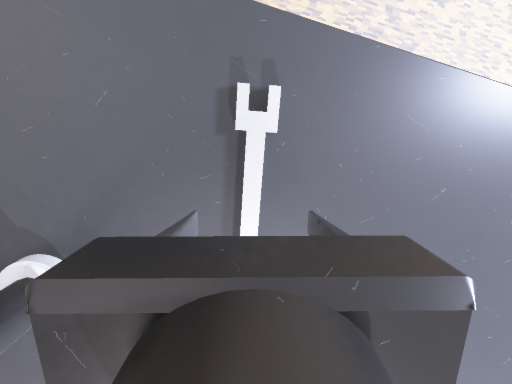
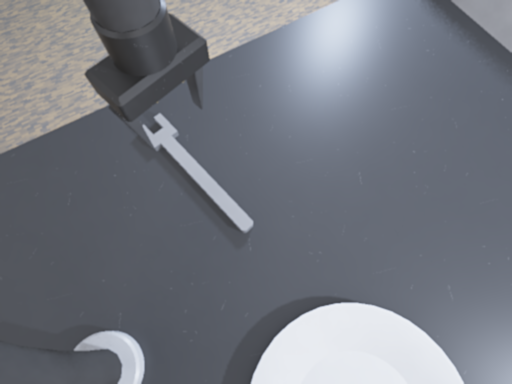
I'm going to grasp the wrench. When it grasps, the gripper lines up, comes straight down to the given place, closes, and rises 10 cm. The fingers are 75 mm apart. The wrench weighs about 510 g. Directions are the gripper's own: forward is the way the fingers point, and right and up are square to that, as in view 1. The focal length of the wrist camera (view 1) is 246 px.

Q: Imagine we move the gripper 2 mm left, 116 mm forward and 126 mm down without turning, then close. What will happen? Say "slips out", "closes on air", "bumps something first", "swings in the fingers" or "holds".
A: swings in the fingers

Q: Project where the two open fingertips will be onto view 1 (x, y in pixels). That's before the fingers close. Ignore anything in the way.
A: (221, 285) and (281, 285)
